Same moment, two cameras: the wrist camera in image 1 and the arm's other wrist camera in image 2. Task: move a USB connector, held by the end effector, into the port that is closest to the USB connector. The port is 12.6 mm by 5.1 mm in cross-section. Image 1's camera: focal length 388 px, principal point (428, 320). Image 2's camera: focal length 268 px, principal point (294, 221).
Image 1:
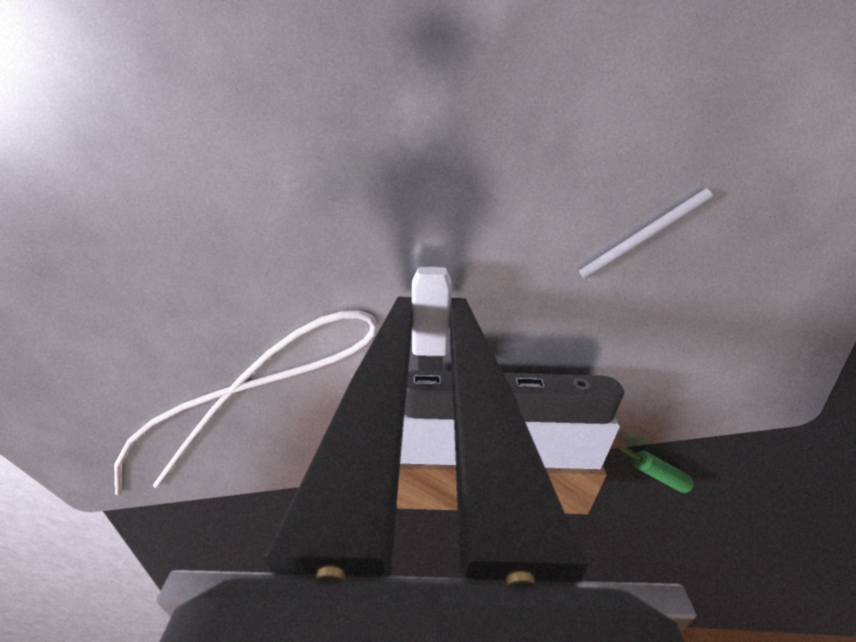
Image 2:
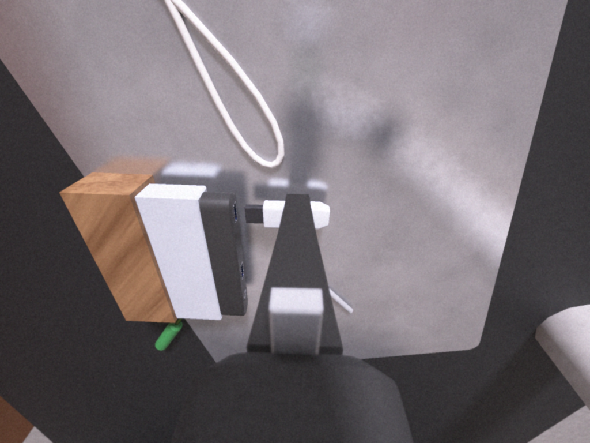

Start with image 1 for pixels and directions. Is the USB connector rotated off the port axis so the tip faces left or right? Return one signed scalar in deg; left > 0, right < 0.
0
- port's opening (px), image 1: (427, 379)
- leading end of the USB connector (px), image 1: (430, 368)
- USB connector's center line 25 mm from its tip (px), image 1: (430, 327)
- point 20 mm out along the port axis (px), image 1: (427, 348)
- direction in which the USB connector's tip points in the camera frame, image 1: [-0.01, 0.83, 0.56]
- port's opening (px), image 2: (235, 212)
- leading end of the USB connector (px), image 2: (245, 213)
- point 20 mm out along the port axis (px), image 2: (266, 213)
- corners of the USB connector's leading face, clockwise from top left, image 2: (245, 204), (247, 219), (246, 223), (244, 207)
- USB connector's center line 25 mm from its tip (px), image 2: (284, 214)
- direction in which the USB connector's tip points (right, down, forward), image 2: [-1.00, -0.02, 0.01]
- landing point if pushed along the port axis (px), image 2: (235, 213)
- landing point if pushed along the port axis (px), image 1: (429, 378)

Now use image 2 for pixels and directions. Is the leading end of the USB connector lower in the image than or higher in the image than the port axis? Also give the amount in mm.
0.7 mm lower
